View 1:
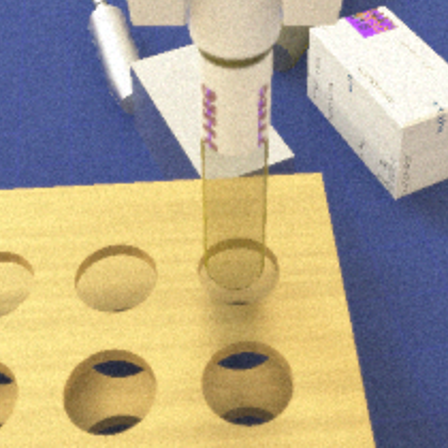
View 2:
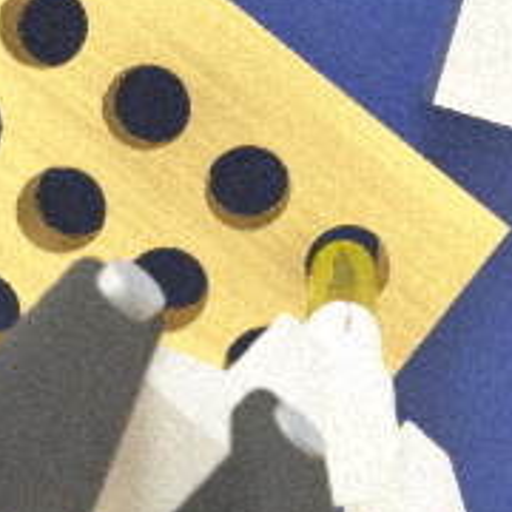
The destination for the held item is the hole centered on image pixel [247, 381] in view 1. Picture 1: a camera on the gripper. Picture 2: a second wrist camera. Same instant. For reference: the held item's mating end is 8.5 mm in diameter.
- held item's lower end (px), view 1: [234, 265]
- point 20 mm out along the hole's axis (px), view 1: [247, 274]
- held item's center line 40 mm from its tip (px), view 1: [234, 62]
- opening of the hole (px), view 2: [266, 369]
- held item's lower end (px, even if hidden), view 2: [343, 269]
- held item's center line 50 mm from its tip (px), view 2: [341, 411]
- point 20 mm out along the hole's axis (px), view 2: [267, 413]
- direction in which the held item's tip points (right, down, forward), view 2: [-0.06, -0.08, 0.99]
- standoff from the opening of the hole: 1.5 mm
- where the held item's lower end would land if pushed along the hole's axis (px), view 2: [342, 267]
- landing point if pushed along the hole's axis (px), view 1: [234, 272]
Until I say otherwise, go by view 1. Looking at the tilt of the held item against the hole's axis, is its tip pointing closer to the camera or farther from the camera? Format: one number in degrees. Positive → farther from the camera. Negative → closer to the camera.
6.5
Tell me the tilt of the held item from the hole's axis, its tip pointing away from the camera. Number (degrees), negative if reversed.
6.5
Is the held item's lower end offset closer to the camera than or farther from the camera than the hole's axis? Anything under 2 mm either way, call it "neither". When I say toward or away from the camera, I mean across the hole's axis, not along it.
farther
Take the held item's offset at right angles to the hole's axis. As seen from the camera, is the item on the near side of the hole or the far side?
far
